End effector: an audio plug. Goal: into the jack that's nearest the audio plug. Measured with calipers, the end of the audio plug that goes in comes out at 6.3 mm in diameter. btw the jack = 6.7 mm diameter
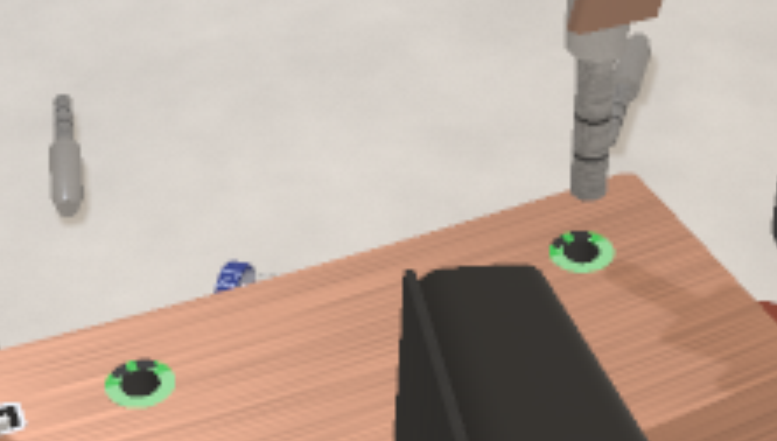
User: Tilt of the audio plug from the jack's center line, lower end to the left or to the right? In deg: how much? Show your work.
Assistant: Lower end at (587, 194)
30 mm back along its center line: (596, 45)
If it were straight, that would be at (596, 45)
The difference has a component of 0.4 px to the right
At about 6.16 px/mm, that's 0.4 / 6.16 = 0.1 mm
Its rear end leans asin(0.1 / 30) = 0° that way
So: 0 deg
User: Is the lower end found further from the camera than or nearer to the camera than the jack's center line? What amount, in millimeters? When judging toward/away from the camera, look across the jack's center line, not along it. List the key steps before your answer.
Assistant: Lower end at (587, 194), jack at (581, 251)
Gap along the axis ≈ 13.2 mm
Pushed straight in, it lands at (583, 253)
Its miss has a component of 1.9 px nearer to the camera
Scale that way ≈ 3.6 px/mm
Offset = 1.9 / 3.6 = 0.5 mm
So: 0.5 mm nearer
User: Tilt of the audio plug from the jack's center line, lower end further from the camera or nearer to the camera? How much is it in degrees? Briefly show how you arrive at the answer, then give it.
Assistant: Lower end at (587, 194)
30 mm back along its center line: (596, 45)
If it were straight, that would be at (596, 45)
The difference has a component of 0.1 px further from the camera
At about 3.29 px/mm, that's 0.1 / 3.29 = 0.0 mm
Its rear end leans asin(0.0 / 30) = 0° that way
So: 0 deg
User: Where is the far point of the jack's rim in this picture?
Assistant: (582, 239)
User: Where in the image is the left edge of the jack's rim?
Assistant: (562, 250)
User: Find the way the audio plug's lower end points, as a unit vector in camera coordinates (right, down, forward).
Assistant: [0.10, 0.89, 0.45]
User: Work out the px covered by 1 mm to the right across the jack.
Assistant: 5.6
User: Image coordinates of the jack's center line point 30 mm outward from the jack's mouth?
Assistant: (590, 111)
